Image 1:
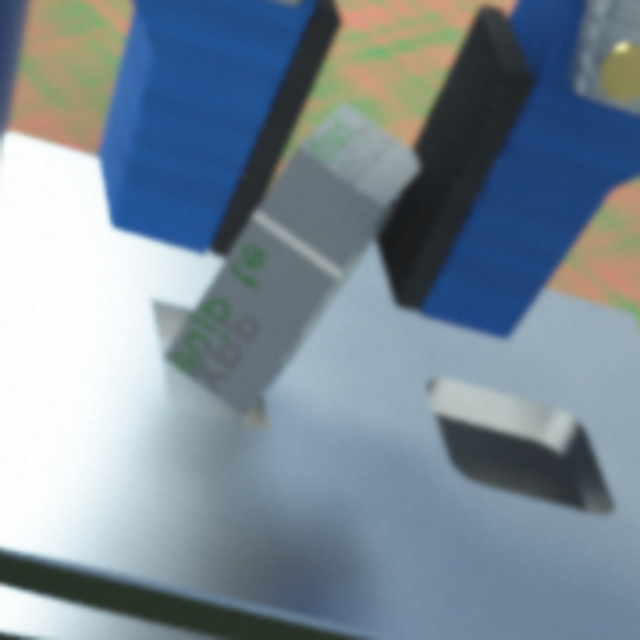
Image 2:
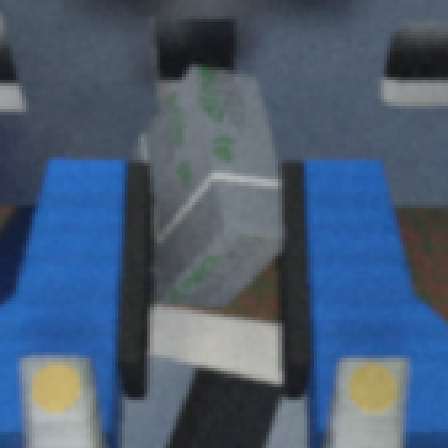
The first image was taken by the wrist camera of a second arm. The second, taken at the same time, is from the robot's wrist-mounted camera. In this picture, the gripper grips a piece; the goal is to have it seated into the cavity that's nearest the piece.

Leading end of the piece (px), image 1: [229, 359]
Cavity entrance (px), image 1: [208, 362]
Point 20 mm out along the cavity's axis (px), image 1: [297, 167]
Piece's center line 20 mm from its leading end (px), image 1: [355, 168]
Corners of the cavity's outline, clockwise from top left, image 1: [148, 296], [245, 322], [271, 432], [169, 405]
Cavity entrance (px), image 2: [194, 65]
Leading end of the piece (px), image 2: [194, 111]
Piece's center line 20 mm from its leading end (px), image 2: [222, 260]
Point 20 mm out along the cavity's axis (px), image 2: [192, 216]
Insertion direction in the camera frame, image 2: [0.00, -0.83, 0.56]
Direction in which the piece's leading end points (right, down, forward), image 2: [-0.17, -0.80, 0.58]
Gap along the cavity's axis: 3.5 mm
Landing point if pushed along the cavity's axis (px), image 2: [194, 87]
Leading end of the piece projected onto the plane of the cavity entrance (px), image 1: [214, 392]

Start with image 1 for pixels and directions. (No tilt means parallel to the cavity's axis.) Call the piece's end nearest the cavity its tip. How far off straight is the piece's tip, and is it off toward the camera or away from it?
5.2°, toward the camera

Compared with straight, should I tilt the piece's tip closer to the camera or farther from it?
Farther from the camera.

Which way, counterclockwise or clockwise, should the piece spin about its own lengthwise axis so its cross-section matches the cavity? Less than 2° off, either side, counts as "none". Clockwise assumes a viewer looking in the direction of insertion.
Counterclockwise

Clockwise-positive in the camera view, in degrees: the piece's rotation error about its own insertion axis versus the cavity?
27.4°

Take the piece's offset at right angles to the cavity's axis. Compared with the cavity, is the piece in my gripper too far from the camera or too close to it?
It's too close to the camera.

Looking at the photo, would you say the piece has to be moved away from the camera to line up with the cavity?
Yes

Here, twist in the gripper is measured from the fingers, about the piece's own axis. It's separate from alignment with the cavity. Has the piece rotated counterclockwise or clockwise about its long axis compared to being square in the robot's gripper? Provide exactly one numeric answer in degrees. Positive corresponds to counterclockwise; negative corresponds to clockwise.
-27.2

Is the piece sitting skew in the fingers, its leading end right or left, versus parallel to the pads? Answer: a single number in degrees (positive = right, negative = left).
-9.6
